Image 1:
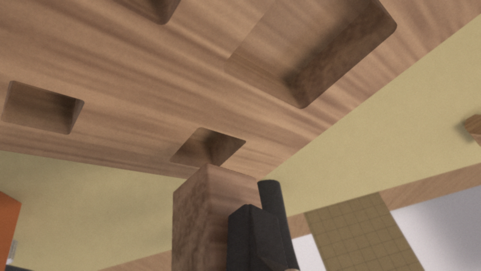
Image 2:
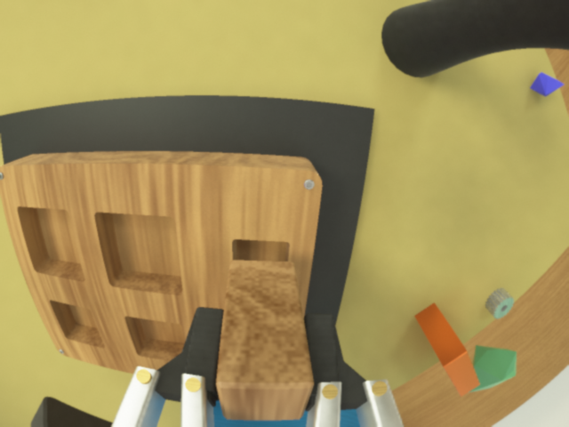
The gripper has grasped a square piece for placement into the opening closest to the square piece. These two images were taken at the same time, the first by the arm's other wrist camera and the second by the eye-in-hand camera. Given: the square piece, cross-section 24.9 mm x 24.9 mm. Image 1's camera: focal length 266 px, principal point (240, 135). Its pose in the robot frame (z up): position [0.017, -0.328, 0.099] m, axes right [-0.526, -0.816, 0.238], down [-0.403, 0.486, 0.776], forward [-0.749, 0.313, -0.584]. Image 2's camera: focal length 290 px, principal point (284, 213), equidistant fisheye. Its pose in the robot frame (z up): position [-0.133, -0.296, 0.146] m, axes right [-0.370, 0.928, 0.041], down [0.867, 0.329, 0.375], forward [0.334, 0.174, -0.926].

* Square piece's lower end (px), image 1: (214, 183)
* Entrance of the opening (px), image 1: (208, 151)
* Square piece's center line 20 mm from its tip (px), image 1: (218, 232)
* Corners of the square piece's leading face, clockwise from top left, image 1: (175, 190), (206, 162), (252, 176), (220, 200)
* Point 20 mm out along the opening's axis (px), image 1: (216, 192)
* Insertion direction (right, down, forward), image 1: [-0.24, -0.78, 0.58]
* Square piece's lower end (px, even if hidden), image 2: (261, 283)
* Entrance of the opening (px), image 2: (260, 265)
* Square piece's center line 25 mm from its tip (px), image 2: (262, 330)
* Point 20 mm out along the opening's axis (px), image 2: (258, 291)
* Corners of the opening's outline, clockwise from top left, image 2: (232, 238), (290, 242), (285, 288), (232, 285)
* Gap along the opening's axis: 15.2 mm
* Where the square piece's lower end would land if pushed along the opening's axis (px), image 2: (262, 263)
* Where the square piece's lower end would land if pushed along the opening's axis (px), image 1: (208, 152)
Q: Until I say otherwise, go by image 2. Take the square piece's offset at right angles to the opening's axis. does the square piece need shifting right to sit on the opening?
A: no
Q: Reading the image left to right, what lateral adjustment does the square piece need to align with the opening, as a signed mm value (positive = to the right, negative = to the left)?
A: -1.1 mm
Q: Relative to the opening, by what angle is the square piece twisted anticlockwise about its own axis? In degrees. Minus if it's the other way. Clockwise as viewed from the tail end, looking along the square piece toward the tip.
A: 0
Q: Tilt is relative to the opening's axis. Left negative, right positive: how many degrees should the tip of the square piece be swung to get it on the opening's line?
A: 2°
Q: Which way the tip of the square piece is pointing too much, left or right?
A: It points too much to the left.
